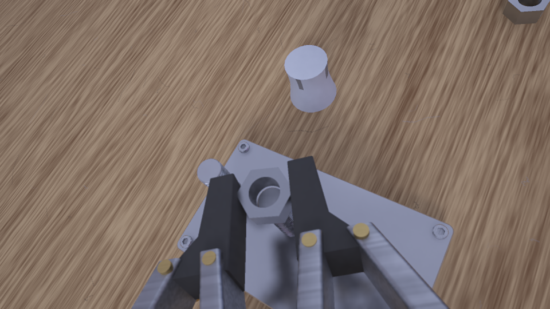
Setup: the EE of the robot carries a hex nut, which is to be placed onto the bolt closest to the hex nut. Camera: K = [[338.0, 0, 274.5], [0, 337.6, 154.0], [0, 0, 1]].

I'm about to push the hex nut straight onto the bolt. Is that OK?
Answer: Yes. It's lined up and straight, so push it straight on.
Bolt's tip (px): (271, 200)
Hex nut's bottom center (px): (271, 200)
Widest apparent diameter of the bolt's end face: 29 px
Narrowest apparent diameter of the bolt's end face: 26 px
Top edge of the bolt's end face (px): (271, 187)
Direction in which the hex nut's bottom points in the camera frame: [0.24, 0.43, 0.87]
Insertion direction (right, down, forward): [0.24, 0.42, 0.88]
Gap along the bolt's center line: 0.3 mm
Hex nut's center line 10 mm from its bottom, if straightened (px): (264, 192)
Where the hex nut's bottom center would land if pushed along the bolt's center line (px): (271, 200)
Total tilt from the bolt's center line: 1°
